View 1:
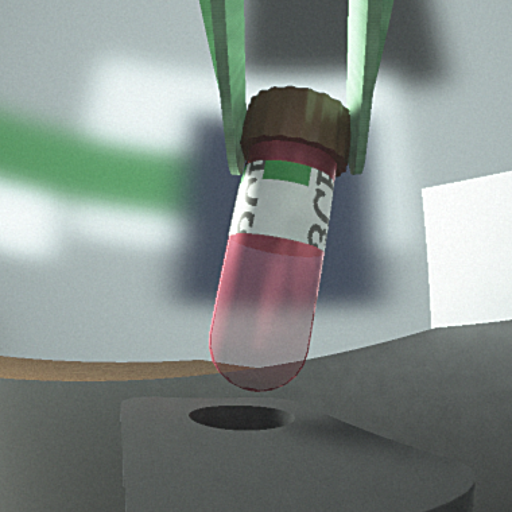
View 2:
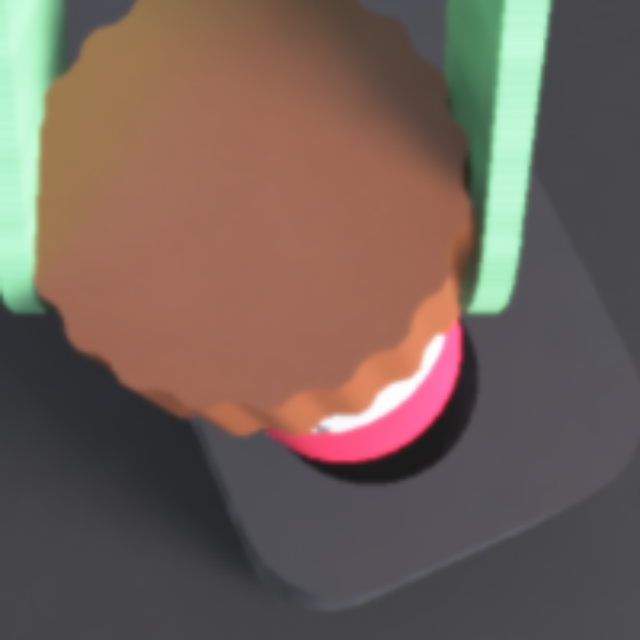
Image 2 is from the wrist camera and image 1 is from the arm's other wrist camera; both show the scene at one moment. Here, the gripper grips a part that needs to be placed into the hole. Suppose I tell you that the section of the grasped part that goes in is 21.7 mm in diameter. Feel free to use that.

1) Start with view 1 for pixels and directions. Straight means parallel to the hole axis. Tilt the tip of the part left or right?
Right
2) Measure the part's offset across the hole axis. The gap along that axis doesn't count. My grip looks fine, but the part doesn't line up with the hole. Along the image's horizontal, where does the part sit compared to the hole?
To the right of it.
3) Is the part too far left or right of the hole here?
right
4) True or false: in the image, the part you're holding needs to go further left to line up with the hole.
True
